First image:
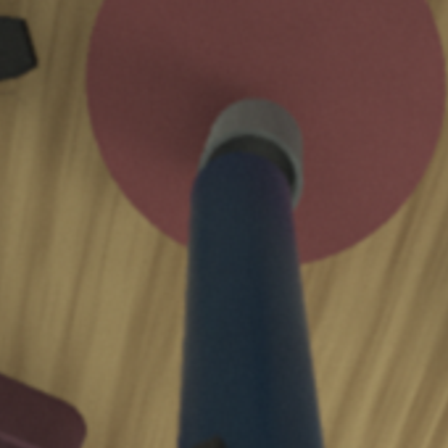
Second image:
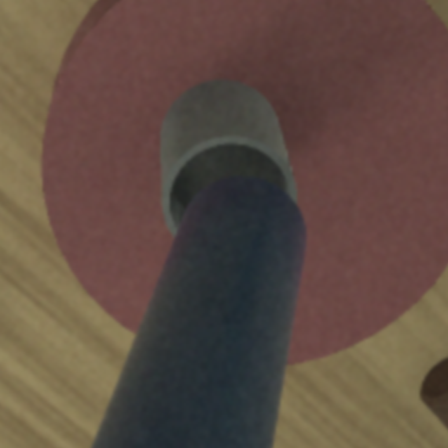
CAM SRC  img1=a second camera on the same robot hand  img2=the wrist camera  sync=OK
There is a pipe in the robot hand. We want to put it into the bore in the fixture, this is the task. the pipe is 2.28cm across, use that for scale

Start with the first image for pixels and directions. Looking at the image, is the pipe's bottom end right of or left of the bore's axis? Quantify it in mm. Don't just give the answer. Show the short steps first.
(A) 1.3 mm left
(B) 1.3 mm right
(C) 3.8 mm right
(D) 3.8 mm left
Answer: Leading end at (240, 199), bore at (249, 182)
Gap along the axis ≈ 17.1 mm
Pushed straight in, it lands at (245, 177)
Its miss has a component of 5.3 px left
Scale that way ≈ 4.12 px/mm
Offset = 5.3 / 4.12 = 1.3 mm
Final answer: A

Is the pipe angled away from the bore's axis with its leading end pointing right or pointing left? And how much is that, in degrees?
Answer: left, 6 deg

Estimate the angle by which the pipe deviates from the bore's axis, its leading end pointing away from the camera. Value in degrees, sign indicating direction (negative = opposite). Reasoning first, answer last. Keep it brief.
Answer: If it were straight, the pipe would be seen about 18° from end-on
It's seen about 27° from end-on
Its tail end leans 27 - 18 = 9° farther from the camera, so its leading end points closer to the camera
Final answer: -9
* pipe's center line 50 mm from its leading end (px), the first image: (245, 323)
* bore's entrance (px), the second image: (229, 201)
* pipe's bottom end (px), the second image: (243, 236)
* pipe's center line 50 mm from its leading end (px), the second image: (204, 375)
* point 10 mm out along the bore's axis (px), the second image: (232, 222)
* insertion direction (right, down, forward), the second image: [-0.02, -0.53, 0.85]
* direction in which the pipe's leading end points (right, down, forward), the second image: [0.16, -0.51, 0.85]
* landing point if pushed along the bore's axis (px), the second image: (237, 199)
